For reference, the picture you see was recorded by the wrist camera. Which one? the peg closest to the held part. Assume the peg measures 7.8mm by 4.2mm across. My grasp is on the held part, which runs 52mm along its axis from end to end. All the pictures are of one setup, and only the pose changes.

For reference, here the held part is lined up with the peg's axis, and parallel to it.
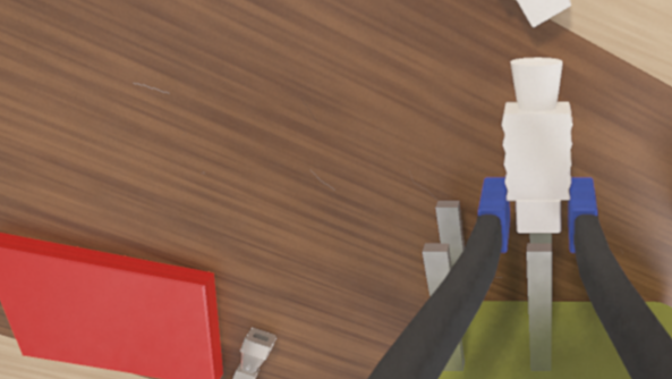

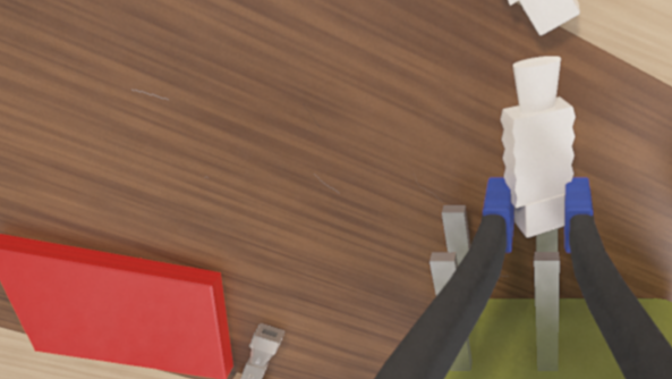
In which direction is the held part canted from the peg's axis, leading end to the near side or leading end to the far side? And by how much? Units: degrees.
Near side, 4°
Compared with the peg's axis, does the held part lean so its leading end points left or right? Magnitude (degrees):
0°
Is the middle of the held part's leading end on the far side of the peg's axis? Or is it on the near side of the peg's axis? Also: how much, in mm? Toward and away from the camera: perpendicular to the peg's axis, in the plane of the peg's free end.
Far side, 2.7 mm
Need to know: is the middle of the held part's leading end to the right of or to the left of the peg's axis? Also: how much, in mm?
Left, 2.1 mm
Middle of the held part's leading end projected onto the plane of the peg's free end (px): (540, 250)
